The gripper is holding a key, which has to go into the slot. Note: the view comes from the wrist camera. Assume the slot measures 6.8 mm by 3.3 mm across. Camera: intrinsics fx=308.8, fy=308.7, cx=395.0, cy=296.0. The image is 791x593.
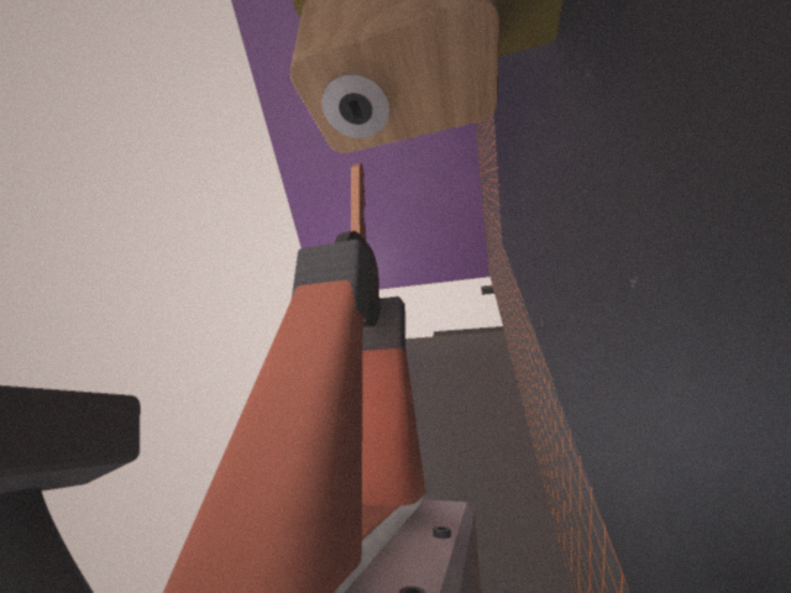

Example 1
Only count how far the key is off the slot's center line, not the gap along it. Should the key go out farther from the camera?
No

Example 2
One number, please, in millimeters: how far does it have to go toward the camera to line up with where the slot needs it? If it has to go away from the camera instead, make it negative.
+4.2 mm

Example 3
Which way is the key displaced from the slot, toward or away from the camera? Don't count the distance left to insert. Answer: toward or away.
away

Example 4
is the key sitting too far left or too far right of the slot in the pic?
too far right

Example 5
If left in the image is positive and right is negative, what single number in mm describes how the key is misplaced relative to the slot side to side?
-2.1 mm

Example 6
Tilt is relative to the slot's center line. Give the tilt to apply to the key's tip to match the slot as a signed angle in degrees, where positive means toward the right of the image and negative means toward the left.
+3°

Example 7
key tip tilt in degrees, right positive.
-3

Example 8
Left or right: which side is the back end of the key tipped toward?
Right

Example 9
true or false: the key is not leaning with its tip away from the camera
true
